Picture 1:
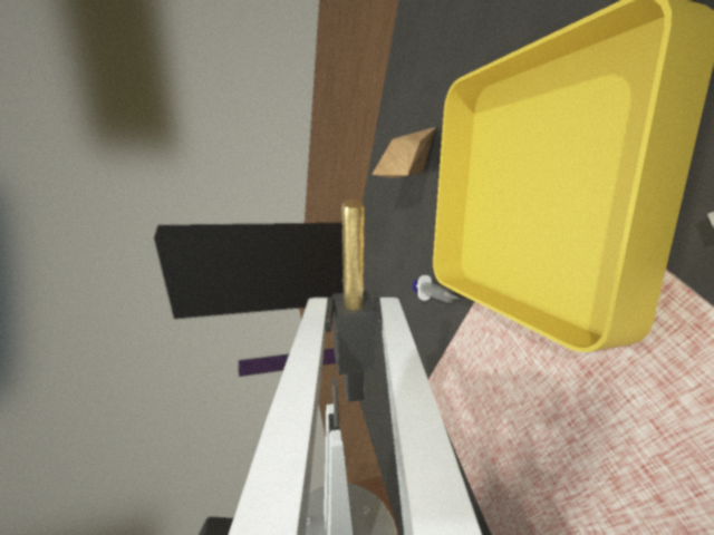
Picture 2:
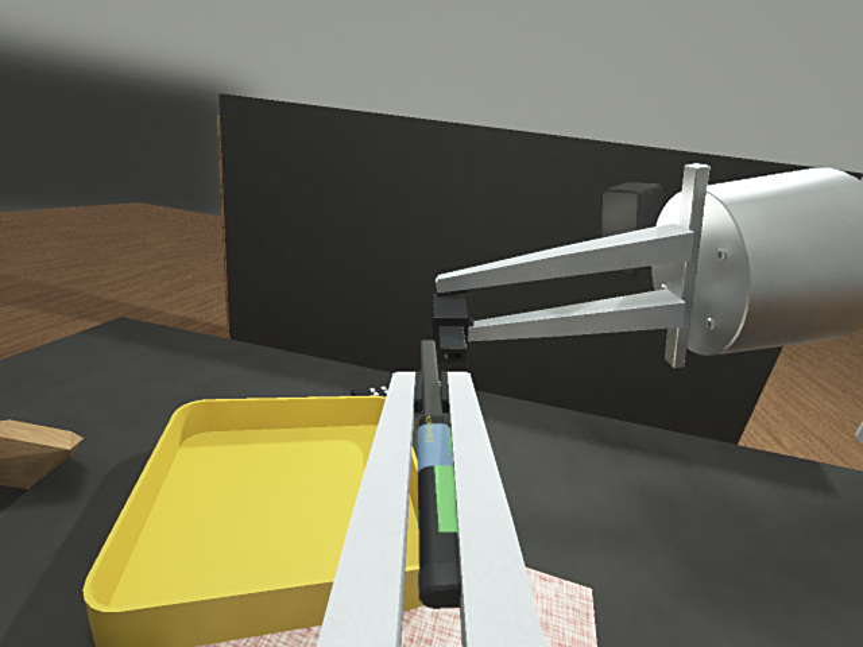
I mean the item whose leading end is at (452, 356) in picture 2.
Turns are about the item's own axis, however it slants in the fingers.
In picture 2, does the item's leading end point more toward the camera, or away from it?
toward
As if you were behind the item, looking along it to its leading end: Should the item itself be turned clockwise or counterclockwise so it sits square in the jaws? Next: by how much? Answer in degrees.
10 deg clockwise
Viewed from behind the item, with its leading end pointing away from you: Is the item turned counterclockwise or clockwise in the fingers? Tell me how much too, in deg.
10 deg counterclockwise
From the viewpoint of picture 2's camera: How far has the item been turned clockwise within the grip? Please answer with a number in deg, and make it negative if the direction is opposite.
10
